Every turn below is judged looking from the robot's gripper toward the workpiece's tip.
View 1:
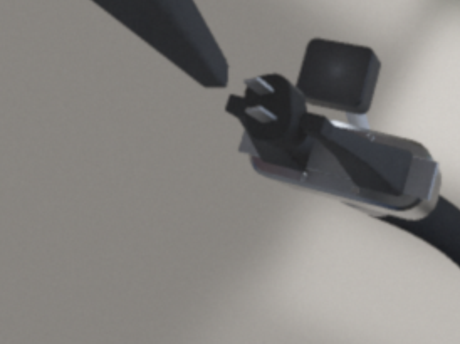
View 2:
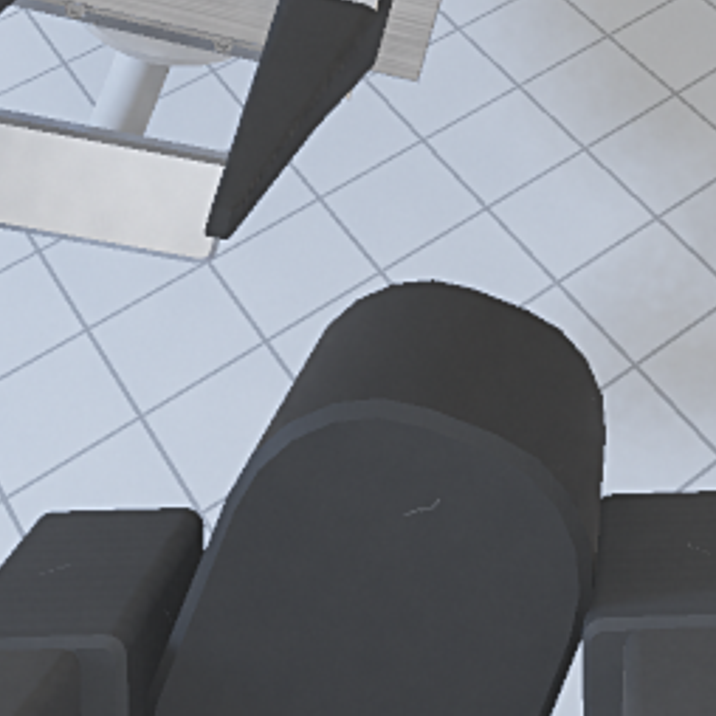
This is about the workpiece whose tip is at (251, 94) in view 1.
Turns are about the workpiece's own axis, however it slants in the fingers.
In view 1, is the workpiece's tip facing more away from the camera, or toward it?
toward
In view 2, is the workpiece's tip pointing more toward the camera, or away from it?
away
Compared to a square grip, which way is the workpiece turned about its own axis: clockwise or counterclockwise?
clockwise
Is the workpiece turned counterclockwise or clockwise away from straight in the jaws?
clockwise
